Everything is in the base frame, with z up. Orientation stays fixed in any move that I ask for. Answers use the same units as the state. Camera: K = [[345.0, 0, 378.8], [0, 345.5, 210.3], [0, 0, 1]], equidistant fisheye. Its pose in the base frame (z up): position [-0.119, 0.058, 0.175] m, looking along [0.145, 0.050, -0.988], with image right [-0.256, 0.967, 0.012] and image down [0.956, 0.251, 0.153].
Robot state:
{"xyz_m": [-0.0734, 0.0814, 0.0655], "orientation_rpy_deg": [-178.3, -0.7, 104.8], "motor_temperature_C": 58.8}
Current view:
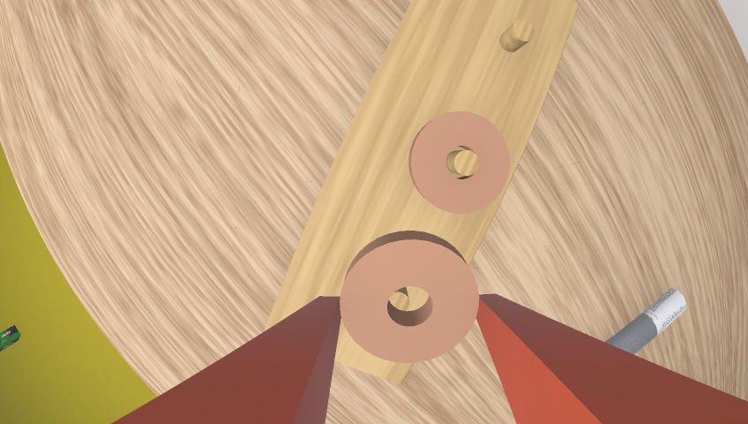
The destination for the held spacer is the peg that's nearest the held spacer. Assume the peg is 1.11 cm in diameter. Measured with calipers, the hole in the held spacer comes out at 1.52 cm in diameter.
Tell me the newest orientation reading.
[-178.3, -0.7, 104.8]

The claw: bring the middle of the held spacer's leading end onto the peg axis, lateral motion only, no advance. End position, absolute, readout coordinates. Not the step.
[-0.0563, 0.0840, 0.0655]
